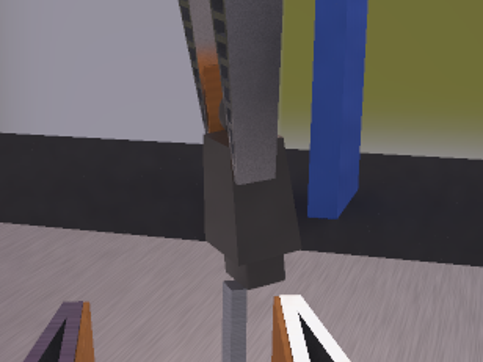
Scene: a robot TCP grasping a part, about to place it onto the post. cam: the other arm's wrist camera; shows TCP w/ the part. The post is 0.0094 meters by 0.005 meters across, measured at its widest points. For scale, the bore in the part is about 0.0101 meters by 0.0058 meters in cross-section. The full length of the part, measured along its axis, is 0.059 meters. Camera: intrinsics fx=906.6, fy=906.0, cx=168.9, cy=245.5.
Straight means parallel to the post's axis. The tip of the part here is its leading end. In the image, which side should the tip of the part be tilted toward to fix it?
Left
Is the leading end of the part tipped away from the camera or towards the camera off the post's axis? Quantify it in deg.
5° away
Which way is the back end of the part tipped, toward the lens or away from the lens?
Toward the lens
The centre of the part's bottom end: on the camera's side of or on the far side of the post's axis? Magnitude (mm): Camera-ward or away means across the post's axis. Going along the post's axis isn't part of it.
2.1 mm to the far side
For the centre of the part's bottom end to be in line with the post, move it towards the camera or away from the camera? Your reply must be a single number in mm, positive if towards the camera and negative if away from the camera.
2.1
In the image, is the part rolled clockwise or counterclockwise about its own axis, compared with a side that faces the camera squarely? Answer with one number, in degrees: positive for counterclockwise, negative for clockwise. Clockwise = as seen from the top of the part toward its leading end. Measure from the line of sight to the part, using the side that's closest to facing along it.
23
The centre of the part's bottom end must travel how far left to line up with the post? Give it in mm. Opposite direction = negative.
6.3
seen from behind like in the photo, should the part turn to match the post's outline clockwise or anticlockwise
clockwise
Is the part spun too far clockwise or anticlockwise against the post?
anticlockwise
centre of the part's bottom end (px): [255, 276]
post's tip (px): [234, 285]
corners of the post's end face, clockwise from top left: [222, 281], [237, 279], [247, 289], [231, 290]
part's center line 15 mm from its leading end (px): [250, 231]
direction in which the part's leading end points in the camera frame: [0.12, 0.93, 0.36]
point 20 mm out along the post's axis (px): [235, 222]
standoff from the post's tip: 2.3 mm
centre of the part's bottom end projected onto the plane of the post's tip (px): [255, 283]
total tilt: 8°
